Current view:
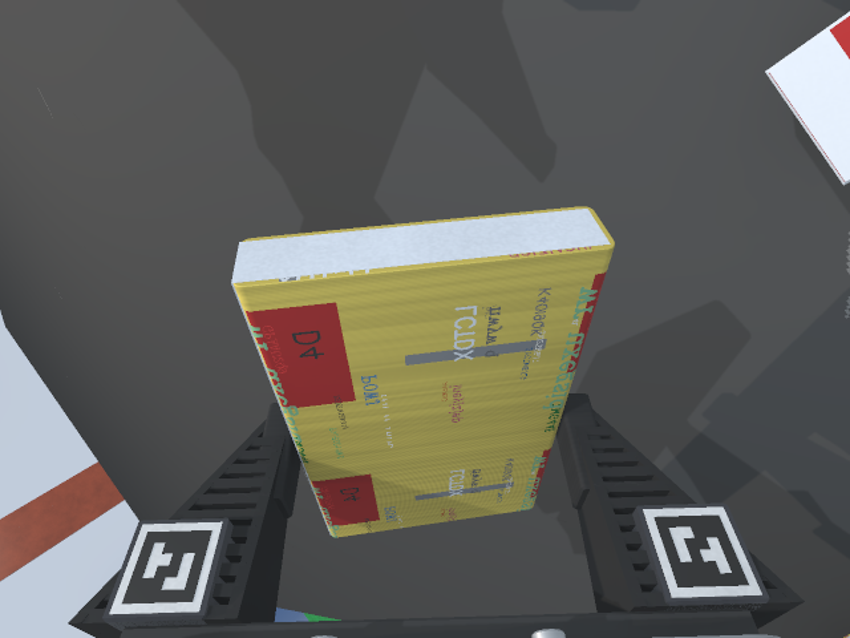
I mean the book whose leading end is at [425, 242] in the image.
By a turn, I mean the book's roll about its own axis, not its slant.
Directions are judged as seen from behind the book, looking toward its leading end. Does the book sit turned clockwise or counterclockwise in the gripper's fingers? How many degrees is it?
Clockwise, 7°
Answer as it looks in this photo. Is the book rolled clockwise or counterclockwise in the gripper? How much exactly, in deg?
Counterclockwise, 7°
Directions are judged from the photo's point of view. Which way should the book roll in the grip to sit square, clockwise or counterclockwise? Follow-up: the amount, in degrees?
Clockwise, 7°
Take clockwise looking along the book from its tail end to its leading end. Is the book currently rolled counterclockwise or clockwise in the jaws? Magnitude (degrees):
Clockwise, 7°
